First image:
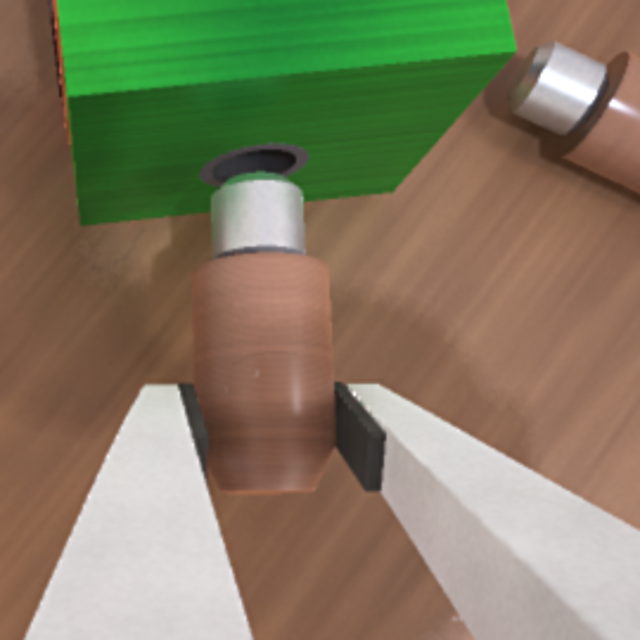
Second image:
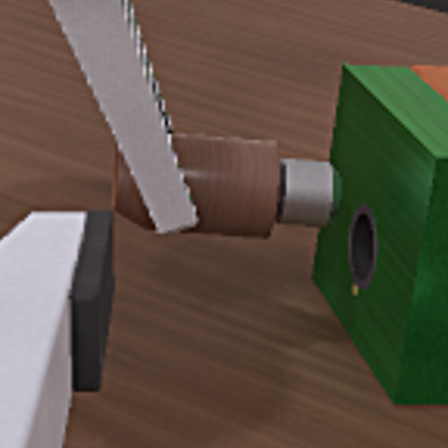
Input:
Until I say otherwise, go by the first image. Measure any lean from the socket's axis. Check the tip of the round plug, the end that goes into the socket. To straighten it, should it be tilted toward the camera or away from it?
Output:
Toward the camera
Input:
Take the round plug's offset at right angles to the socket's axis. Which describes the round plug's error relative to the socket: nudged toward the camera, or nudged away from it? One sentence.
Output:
It's nudged toward the camera.
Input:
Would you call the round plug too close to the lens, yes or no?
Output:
Yes
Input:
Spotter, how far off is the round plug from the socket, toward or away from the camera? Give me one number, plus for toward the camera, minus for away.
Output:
+10.9 mm
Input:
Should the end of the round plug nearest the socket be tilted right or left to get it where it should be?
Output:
left
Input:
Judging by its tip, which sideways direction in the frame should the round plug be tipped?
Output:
Left
